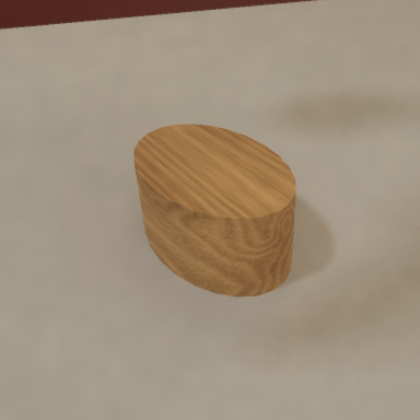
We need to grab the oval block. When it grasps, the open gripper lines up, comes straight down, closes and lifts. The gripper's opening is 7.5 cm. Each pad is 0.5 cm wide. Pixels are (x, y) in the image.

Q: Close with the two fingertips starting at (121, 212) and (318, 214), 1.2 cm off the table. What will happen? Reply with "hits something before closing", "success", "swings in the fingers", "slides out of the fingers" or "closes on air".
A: success
